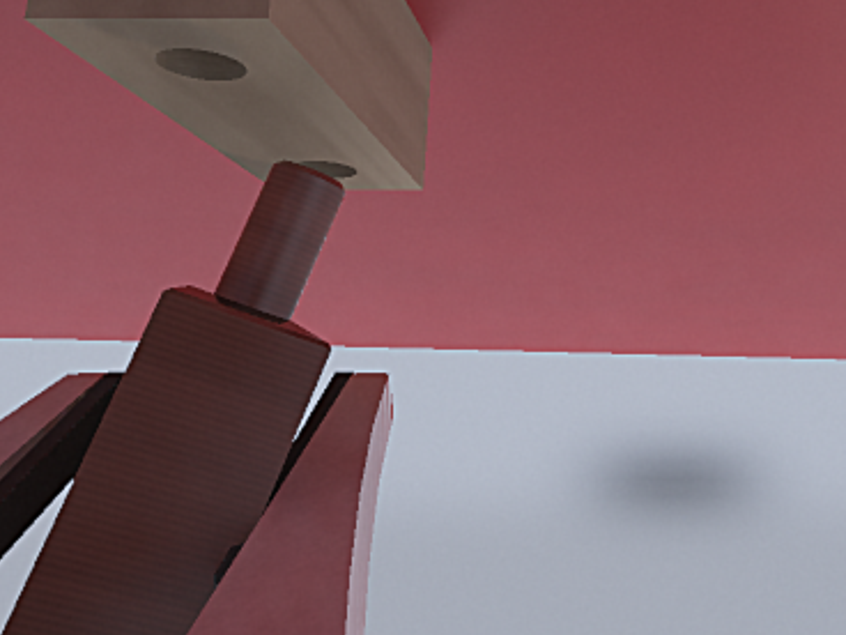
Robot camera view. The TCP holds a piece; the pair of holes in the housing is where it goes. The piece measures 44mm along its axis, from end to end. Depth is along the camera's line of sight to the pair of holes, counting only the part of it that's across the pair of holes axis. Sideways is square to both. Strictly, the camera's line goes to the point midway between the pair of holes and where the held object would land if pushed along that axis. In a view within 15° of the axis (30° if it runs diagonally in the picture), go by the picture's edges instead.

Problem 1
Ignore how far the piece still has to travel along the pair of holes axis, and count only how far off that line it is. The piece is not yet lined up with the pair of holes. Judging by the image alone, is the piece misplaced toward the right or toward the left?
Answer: Toward the right

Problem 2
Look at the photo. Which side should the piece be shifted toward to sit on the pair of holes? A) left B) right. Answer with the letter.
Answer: A

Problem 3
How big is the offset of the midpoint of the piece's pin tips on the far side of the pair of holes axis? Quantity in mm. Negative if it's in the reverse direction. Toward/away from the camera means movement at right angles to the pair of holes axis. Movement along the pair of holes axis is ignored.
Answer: +5

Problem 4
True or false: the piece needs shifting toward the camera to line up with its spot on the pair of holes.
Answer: True

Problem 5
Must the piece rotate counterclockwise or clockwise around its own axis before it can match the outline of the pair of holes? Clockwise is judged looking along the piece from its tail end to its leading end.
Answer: counterclockwise

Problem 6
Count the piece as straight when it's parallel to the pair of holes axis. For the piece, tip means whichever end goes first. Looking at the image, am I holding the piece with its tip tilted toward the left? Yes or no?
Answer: No

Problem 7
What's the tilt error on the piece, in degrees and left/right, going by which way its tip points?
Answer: 17.4° right

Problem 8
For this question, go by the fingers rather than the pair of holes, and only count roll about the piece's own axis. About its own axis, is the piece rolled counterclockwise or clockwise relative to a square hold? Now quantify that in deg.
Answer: clockwise, 25.3°

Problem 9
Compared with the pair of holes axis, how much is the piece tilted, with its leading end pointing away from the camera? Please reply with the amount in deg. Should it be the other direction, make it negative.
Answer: -8.2

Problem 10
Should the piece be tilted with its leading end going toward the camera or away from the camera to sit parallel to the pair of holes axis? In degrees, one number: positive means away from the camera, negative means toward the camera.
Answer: +8.2

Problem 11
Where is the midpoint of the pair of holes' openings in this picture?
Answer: (272, 125)

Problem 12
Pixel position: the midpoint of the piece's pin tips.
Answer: (300, 187)

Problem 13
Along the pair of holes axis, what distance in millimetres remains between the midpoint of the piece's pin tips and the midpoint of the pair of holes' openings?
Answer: 5 mm

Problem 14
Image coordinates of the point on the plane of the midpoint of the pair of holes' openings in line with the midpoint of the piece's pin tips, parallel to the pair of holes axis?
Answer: (304, 143)
